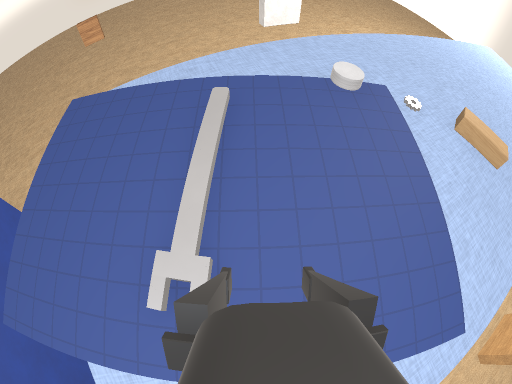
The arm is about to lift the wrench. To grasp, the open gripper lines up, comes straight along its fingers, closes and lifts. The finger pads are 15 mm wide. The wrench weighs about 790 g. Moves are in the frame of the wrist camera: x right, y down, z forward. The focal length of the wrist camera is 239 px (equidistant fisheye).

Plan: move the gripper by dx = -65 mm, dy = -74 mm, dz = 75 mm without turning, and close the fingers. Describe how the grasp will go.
It's held firmly, and lifts cleanly.

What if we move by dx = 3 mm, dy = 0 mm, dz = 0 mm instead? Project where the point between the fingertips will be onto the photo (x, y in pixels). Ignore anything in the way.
[271, 278]

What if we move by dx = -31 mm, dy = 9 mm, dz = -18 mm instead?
[221, 300]

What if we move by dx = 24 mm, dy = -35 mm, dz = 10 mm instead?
[298, 229]

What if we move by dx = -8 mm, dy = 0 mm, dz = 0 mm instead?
[255, 278]
